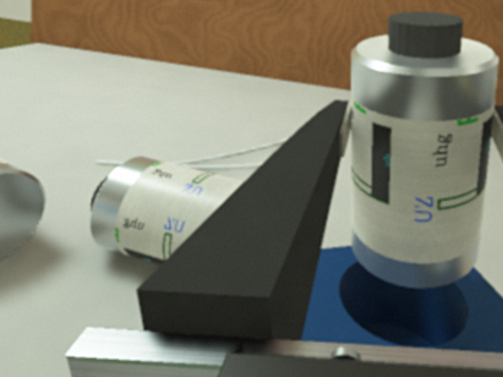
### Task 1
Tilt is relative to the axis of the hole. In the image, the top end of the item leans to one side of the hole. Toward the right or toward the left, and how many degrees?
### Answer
Toward the left, 6.4°

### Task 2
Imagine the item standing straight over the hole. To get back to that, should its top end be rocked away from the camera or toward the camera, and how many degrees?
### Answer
Away from the camera, 8.2 degrees.

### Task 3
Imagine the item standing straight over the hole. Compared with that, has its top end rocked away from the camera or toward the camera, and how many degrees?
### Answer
Toward the camera, 8.2 degrees.

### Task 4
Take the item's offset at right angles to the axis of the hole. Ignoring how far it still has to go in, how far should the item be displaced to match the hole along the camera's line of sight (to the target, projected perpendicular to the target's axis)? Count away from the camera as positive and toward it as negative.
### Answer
-3.9 mm

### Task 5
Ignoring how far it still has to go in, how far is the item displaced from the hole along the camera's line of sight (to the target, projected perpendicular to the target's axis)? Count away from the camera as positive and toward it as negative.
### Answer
+3.9 mm
